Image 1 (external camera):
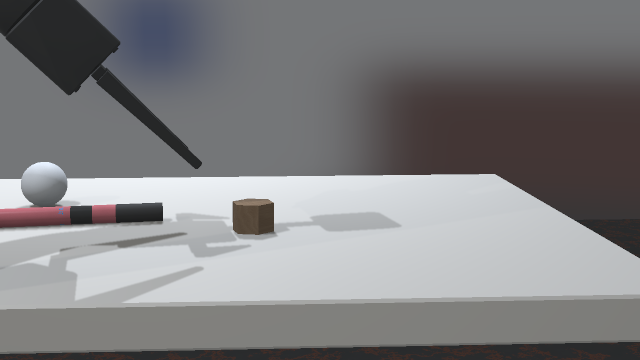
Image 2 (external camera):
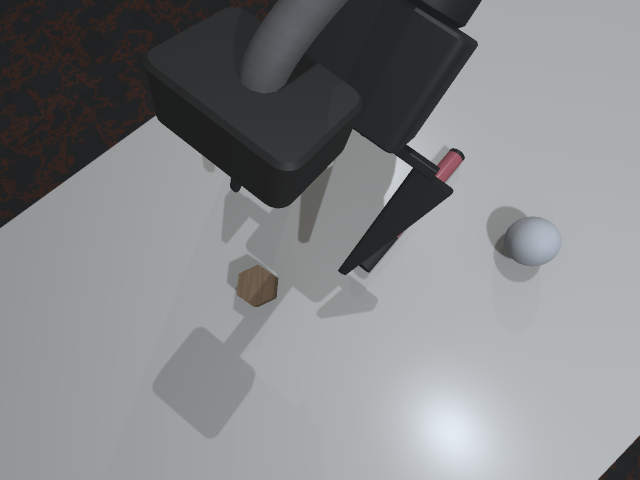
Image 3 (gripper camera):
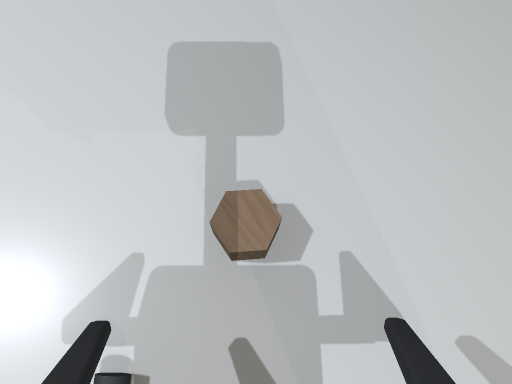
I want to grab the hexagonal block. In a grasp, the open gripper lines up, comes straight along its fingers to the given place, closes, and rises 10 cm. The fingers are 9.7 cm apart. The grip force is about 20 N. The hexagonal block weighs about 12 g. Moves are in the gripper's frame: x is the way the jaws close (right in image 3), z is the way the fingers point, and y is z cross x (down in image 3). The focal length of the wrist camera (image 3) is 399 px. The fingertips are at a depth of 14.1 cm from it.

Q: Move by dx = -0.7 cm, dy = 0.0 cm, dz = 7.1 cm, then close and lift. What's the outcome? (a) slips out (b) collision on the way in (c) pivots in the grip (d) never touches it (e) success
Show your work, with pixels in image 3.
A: Open fingertips: (139, 223) and (328, 222)
Their height above the table: 1.3 cm
Way in: clear.
The fingers overlap it by 2.0 cm from their tips.
Width at the pads: 3.5 cm
Once gripped, the pads press on it head-on.
Weight: about 12 g
Center of mass: (246, 225)
The pads can hold that.
Answer: e

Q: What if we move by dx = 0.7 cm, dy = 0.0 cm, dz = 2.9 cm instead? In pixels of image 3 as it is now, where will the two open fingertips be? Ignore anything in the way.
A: (149, 275) and (381, 273)

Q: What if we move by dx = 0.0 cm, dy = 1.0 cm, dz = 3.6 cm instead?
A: (138, 282) and (356, 281)

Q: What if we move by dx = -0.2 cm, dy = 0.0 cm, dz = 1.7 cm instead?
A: (119, 294) and (367, 292)
